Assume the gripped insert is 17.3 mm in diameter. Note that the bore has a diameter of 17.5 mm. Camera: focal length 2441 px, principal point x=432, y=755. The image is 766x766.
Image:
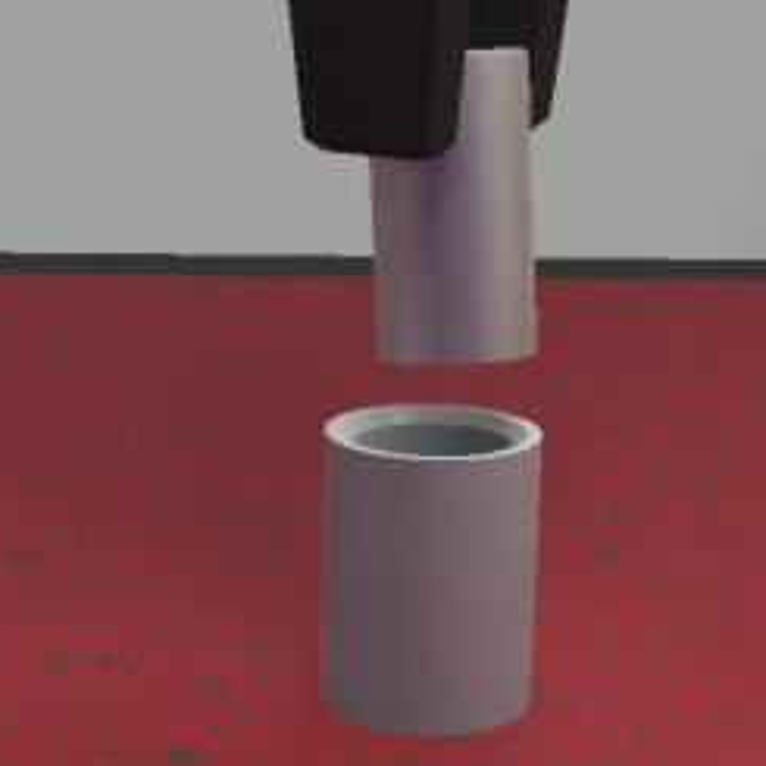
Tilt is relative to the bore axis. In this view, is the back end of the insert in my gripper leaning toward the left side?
Yes
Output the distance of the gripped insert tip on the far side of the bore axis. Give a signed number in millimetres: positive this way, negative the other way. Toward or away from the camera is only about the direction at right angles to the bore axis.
7
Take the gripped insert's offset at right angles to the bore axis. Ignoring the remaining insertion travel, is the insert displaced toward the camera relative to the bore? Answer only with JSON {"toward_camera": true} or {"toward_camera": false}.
{"toward_camera": false}
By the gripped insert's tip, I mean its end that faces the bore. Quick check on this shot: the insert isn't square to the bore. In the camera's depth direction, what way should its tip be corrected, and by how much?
Away from the camera, 7°
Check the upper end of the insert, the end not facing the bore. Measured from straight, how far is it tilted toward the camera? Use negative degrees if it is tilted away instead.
-7°
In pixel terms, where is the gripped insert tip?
x=457, y=356
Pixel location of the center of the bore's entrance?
x=433, y=431
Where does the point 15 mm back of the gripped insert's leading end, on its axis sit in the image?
x=452, y=215
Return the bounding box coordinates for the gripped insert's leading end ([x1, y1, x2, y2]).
[379, 347, 536, 364]
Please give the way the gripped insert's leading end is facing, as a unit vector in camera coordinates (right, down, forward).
[0.04, 0.97, 0.26]
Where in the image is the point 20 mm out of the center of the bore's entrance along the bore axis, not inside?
x=438, y=244
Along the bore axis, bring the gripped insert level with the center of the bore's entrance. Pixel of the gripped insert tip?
x=455, y=416
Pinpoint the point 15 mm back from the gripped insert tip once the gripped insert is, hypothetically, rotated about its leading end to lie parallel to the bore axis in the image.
x=461, y=217
